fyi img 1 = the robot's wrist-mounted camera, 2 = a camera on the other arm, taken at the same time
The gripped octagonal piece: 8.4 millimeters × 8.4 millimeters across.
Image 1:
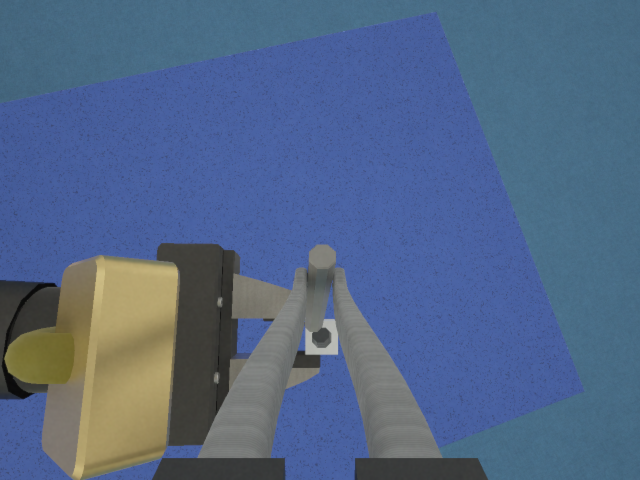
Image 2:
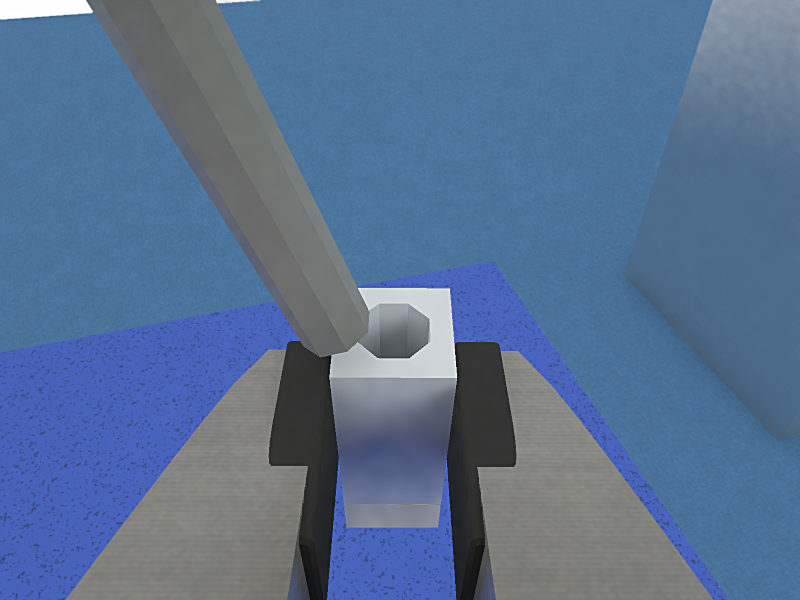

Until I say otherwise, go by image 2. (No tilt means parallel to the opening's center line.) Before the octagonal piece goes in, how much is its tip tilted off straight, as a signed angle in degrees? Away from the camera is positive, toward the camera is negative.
-4°
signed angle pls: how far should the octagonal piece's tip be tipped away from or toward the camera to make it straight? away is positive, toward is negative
+4°
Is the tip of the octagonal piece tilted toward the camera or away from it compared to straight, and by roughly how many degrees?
Toward the camera, 4°
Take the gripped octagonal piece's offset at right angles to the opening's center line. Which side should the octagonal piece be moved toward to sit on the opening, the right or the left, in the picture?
right
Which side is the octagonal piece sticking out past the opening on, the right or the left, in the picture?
left
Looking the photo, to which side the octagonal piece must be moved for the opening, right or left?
Right
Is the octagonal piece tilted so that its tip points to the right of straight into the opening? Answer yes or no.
yes
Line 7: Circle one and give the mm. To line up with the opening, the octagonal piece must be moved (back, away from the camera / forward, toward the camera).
Back, away from the camera, 3.6 mm
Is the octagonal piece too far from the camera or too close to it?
Too close to the camera, by 3.6 mm.
